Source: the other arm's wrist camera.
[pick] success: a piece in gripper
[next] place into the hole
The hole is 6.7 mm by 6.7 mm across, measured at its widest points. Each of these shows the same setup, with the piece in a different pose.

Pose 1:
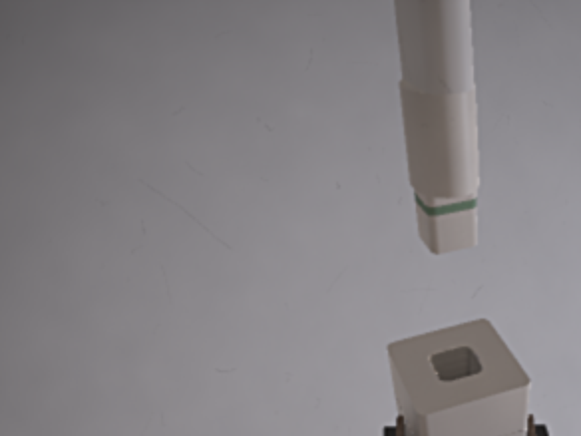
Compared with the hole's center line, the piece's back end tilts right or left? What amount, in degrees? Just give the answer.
0°
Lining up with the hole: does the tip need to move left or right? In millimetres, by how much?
0 mm
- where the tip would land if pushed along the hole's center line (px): [455, 362]

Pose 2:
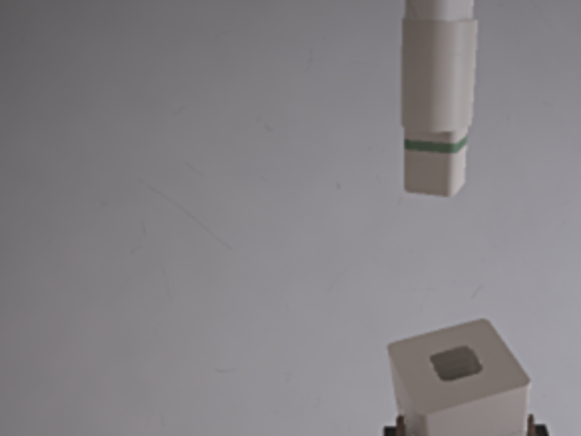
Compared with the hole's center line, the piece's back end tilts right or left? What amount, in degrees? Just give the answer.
6° right
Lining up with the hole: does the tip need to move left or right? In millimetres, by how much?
1 mm right
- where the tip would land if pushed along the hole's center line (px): [447, 360]

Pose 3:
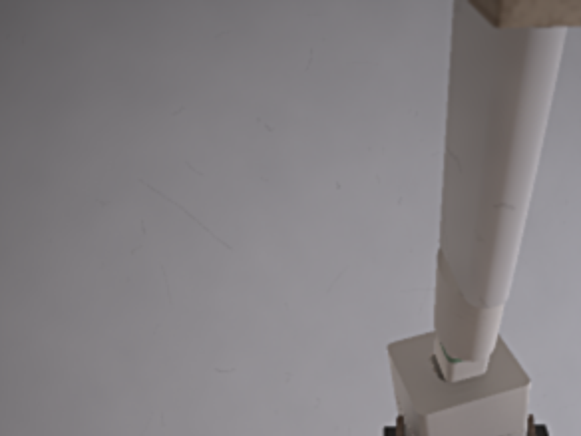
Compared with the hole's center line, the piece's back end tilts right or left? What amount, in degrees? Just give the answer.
6° right
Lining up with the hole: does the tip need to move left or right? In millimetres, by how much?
1 mm left
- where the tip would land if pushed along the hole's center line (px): [460, 373]

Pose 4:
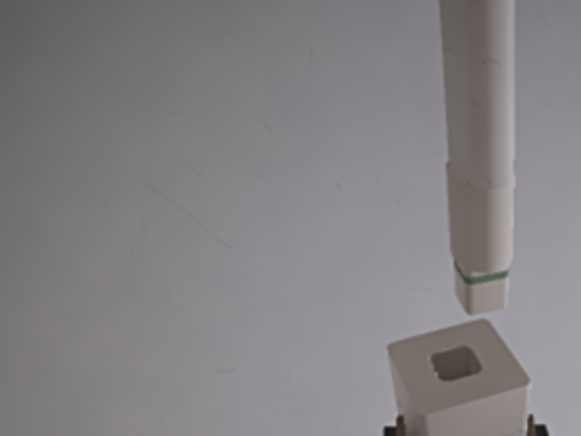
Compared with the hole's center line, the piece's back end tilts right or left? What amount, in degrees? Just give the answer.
1° right
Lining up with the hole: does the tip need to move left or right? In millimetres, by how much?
4 mm left
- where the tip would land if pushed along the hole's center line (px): [482, 348]

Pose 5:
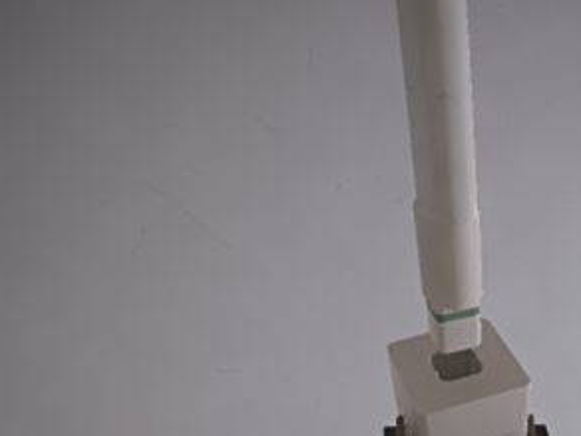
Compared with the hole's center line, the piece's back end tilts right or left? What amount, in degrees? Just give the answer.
0°
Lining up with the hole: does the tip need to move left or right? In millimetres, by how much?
0 mm
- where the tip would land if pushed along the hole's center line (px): [456, 362]

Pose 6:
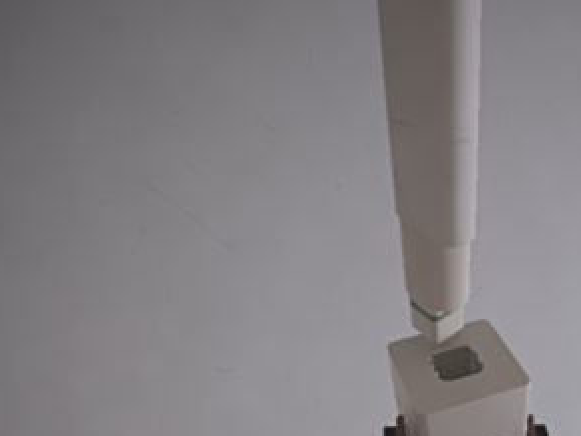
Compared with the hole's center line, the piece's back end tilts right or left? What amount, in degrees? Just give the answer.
2° right
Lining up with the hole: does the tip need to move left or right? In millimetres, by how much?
2 mm right
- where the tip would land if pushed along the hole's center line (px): [437, 333]

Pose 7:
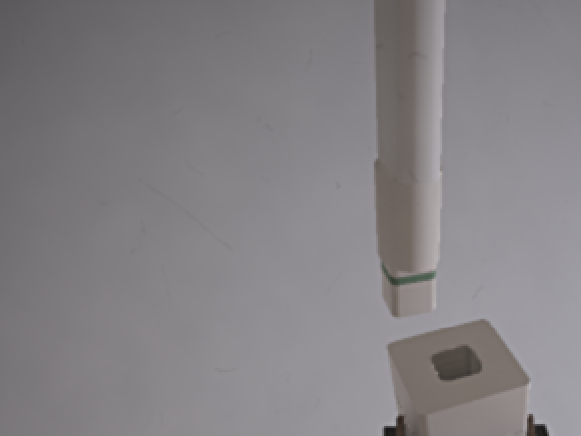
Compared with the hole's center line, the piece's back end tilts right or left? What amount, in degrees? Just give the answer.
5° right
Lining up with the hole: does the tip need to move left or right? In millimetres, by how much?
6 mm right
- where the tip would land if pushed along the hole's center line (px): [414, 355]
